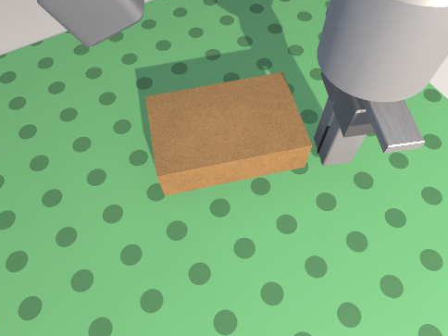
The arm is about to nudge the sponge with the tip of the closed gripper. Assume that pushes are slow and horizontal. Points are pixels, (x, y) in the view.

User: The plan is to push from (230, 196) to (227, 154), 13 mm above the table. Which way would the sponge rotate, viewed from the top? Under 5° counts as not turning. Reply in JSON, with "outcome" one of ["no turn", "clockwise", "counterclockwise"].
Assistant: {"outcome": "no turn"}
